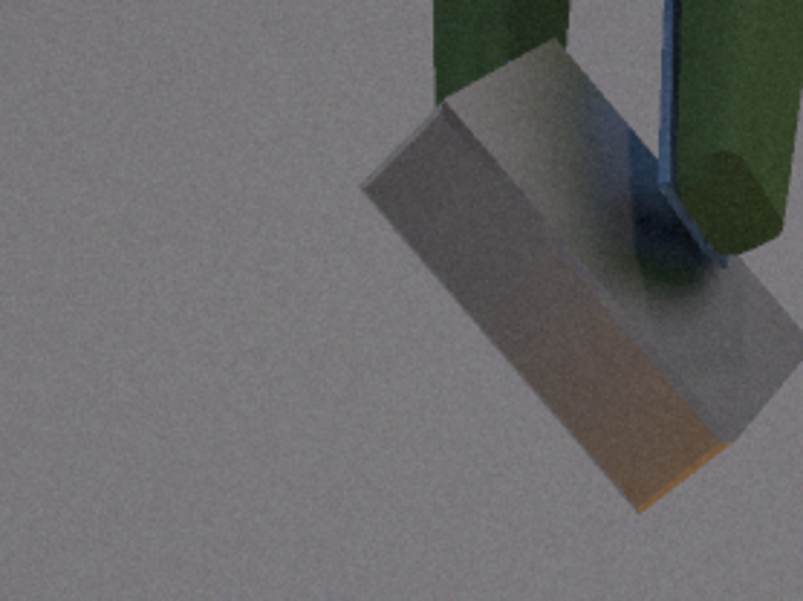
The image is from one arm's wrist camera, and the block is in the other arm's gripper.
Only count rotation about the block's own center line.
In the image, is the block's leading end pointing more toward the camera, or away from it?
toward
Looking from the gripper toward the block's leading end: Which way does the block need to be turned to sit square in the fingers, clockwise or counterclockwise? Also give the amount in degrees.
19 degrees counterclockwise
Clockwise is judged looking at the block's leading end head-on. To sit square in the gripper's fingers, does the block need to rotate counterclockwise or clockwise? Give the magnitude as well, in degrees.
19 degrees clockwise
